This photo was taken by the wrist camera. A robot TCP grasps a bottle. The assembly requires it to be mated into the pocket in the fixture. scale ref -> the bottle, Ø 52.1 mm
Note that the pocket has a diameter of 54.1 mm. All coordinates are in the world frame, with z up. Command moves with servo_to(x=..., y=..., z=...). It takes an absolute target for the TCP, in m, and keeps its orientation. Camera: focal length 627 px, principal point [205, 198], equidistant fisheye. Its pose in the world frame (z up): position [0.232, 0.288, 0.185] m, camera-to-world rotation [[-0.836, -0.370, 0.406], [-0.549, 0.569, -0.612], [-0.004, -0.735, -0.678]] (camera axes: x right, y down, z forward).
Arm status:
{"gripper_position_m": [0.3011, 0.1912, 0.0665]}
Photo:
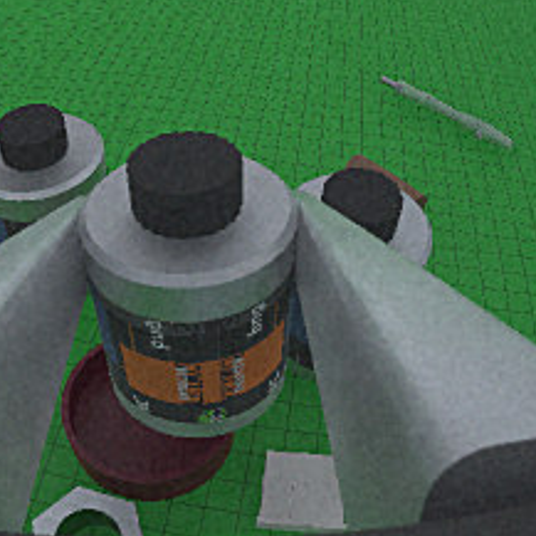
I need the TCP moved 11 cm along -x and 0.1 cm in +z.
servo_to(x=0.1911, y=0.1912, z=0.0675)
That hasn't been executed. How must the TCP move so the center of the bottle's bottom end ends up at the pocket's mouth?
servo_to(x=0.3162, y=0.1994, z=0.0429)
